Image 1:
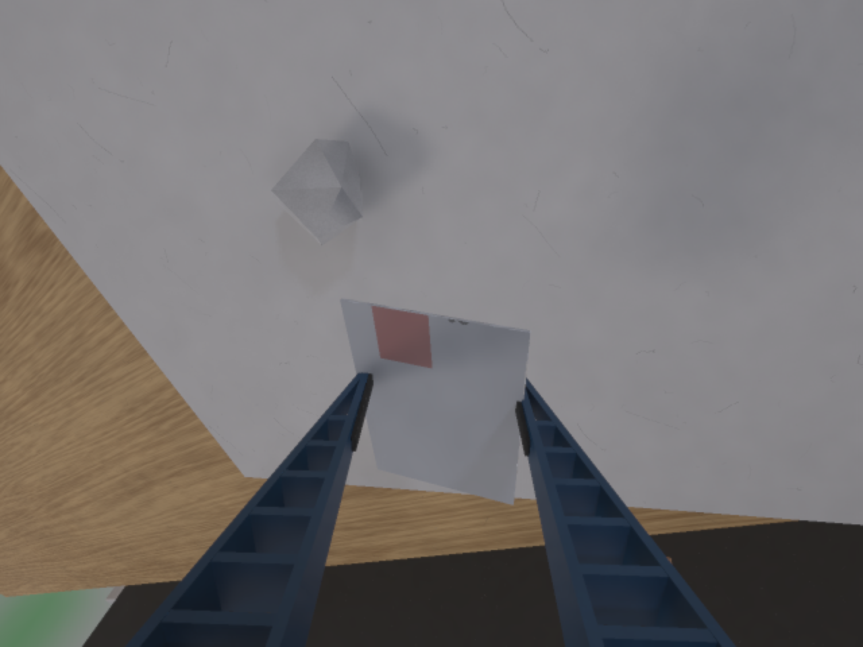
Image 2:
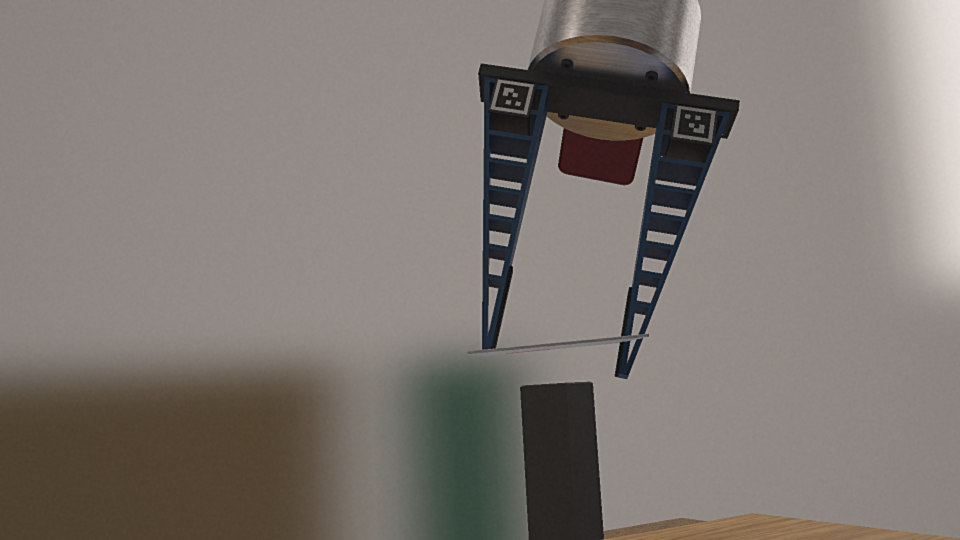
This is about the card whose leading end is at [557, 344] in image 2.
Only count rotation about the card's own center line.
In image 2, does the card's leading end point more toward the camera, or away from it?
toward
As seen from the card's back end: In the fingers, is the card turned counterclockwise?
no
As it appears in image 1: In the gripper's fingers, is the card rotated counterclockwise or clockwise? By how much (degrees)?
16° clockwise
